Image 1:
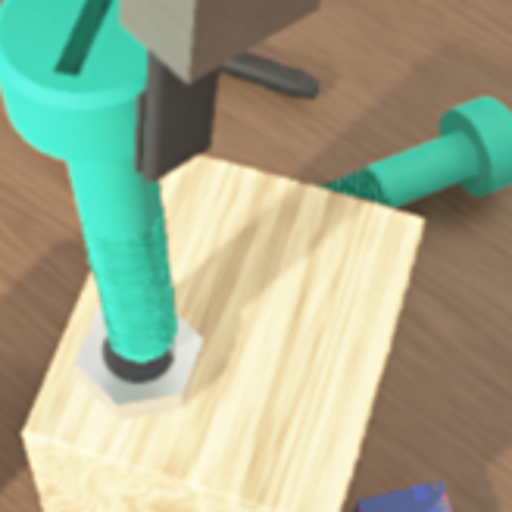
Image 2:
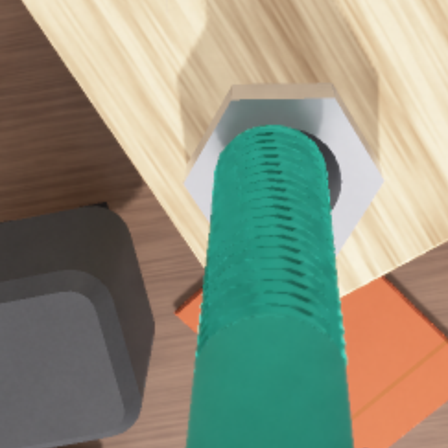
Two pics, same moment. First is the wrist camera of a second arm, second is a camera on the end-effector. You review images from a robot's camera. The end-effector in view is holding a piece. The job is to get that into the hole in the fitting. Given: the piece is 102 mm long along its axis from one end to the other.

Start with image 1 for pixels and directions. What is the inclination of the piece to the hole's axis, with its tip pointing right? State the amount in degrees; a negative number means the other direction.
3

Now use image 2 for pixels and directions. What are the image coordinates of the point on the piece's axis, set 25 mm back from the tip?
(270,258)

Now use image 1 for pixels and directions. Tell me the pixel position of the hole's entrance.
(139,350)

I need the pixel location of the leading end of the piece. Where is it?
(142,329)

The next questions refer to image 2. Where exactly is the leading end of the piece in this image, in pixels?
(271,175)

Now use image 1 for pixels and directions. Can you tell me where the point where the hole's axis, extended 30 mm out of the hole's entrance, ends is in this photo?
(135,280)

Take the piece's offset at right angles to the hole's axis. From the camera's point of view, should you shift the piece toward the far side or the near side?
The near side

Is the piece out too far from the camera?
Yes

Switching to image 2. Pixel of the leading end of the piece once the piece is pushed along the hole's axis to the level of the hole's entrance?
(271,165)

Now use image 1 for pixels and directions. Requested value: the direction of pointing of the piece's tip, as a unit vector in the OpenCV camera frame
[0.09, 0.32, 0.94]

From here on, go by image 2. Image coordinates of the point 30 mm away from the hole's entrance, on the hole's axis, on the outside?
(287,270)

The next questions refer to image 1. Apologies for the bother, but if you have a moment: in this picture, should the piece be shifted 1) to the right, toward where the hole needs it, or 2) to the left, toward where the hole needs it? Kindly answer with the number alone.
2

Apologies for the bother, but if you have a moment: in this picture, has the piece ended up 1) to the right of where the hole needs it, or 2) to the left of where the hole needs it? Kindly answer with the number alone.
1

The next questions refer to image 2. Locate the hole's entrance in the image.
(283,182)

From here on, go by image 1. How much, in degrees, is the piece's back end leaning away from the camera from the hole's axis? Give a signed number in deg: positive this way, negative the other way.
-2

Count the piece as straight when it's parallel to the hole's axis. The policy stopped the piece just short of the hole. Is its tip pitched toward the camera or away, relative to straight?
Its tip is pitched away from the camera.

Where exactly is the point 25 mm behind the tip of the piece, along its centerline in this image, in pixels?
(132,273)

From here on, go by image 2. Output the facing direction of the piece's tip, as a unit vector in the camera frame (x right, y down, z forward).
[0.00, -0.43, 0.90]

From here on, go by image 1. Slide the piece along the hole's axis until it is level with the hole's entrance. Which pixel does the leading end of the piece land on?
(142,338)

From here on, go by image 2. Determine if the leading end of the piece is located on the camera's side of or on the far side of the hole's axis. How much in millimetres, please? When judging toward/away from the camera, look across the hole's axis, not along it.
Camera's side, 2.7 mm

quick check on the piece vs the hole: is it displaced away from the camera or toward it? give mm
toward the camera, 2.7 mm
